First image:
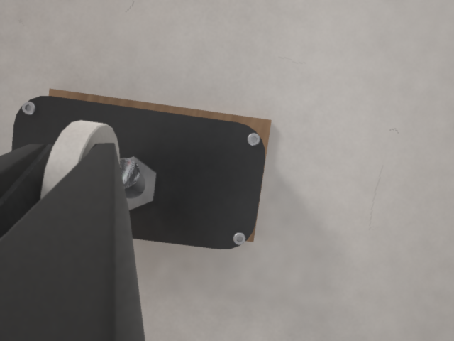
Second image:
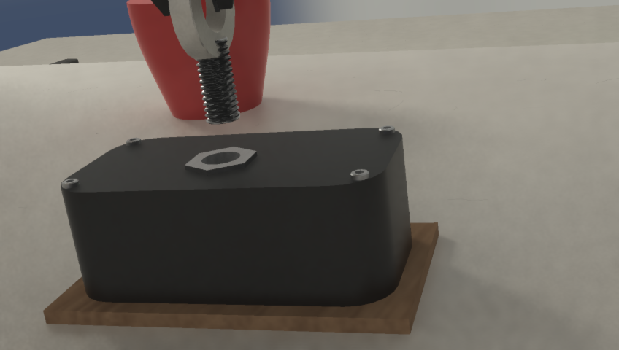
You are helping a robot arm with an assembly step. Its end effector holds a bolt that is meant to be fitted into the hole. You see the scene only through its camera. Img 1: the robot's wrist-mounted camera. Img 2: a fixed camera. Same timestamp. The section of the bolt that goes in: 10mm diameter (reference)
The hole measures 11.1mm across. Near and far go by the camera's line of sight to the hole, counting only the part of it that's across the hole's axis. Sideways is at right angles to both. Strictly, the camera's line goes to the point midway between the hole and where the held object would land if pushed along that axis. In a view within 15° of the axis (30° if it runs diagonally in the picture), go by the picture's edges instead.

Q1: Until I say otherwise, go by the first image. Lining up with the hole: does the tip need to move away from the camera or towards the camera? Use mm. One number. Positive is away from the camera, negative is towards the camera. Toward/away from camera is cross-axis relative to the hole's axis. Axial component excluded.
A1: 3.1

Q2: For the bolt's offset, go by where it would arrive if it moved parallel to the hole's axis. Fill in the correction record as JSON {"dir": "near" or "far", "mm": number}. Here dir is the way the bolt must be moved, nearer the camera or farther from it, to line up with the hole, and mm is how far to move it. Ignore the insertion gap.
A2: {"dir": "far", "mm": 3.1}
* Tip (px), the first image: [125, 172]
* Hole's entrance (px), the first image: [130, 183]
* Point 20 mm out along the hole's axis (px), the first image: [113, 192]
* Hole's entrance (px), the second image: [220, 158]
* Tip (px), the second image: [223, 119]
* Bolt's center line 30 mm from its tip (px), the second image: [205, 13]
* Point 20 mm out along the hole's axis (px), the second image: [209, 89]
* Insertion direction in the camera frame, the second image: [0.13, 0.94, 0.32]
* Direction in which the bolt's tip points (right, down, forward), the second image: [0.13, 0.94, 0.32]
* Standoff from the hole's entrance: 9.6 mm
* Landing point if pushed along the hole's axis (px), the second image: [228, 151]
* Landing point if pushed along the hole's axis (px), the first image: [133, 169]
